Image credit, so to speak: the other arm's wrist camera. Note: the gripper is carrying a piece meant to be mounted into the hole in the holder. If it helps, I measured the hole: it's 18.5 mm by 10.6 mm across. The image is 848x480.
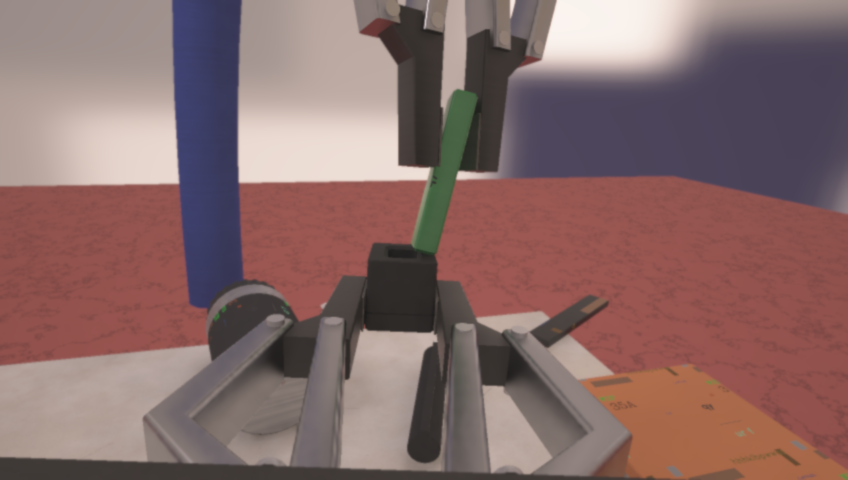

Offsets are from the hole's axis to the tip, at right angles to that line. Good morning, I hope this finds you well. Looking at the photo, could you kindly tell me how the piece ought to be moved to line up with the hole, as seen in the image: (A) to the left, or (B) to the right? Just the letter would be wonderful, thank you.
A
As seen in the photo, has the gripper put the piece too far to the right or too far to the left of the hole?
It has put it too far to the right.
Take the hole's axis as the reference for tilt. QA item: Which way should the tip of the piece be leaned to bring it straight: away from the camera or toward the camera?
The tip should be leaned 6° away from the camera.
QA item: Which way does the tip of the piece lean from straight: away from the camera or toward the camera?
The tip leans 6° toward the camera.
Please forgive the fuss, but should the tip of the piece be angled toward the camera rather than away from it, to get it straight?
No
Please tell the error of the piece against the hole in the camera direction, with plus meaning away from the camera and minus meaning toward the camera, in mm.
-2.6 mm
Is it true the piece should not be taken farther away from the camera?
No
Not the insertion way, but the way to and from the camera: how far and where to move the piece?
2.6 mm farther from the camera
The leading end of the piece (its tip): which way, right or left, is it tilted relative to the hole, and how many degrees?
Left, 11°
